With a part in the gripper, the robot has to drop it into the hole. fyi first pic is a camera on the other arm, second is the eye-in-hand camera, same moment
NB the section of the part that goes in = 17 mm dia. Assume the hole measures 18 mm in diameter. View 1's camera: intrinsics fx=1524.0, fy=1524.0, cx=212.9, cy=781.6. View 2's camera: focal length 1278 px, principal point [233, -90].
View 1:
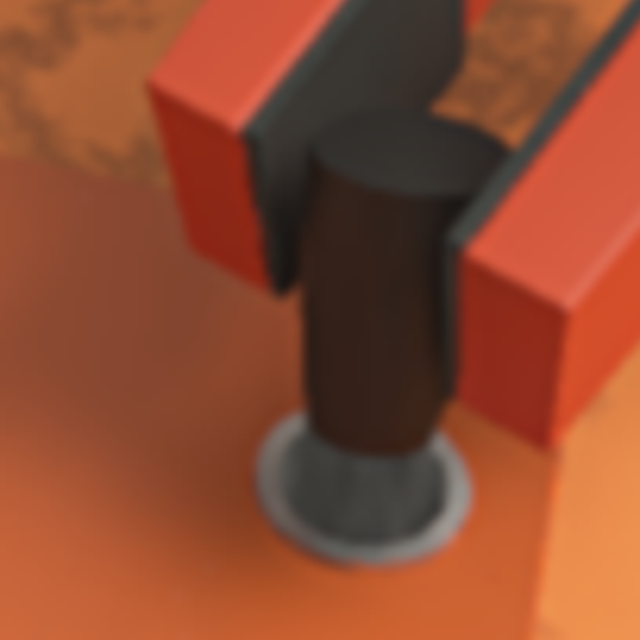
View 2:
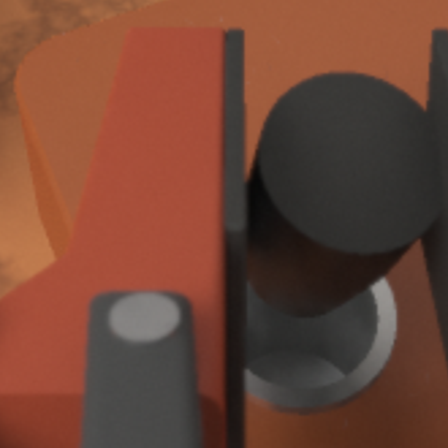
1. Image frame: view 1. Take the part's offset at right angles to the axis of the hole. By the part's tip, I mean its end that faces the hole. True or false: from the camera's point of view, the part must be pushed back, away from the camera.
True

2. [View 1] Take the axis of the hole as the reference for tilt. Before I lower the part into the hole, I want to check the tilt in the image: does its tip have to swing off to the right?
No

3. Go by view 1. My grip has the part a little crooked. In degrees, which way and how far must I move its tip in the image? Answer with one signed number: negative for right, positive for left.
3°

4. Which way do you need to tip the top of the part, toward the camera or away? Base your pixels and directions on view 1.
toward

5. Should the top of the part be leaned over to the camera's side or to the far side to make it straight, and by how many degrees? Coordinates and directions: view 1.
To the camera's side, 14 degrees.
